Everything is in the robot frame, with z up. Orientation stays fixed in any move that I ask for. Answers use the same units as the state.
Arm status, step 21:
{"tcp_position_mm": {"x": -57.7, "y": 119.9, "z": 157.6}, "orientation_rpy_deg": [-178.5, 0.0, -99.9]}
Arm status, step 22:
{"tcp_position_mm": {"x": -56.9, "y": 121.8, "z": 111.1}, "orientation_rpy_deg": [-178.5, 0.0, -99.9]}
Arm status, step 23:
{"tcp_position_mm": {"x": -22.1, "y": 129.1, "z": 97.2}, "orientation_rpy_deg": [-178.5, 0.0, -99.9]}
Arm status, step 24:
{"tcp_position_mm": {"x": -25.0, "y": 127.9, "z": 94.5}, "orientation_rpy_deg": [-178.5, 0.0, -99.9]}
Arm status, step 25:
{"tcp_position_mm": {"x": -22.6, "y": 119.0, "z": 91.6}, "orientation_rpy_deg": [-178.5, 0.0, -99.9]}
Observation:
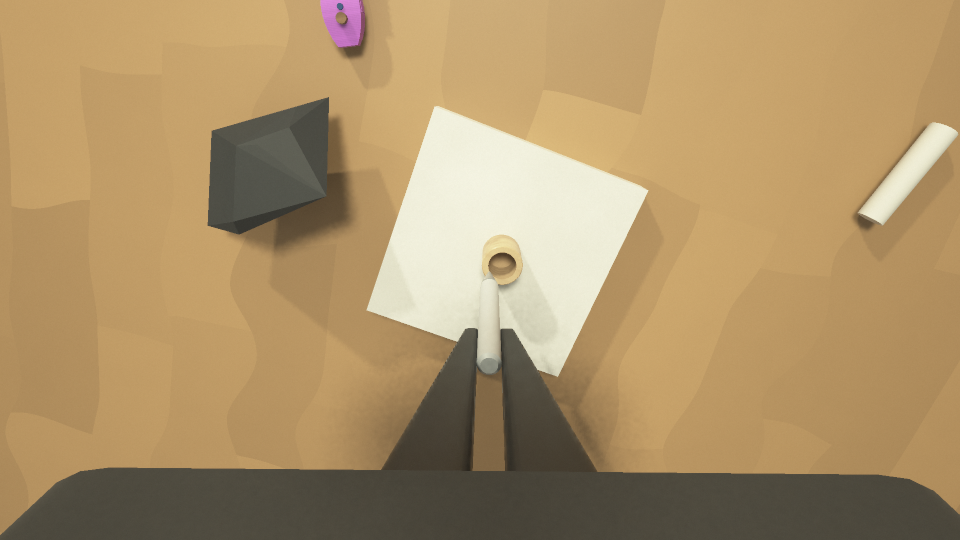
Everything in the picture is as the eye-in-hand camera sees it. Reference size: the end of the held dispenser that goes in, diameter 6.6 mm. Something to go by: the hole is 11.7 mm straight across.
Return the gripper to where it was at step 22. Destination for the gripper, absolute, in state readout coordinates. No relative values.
{"x": -56.9, "y": 121.8, "z": 111.1}
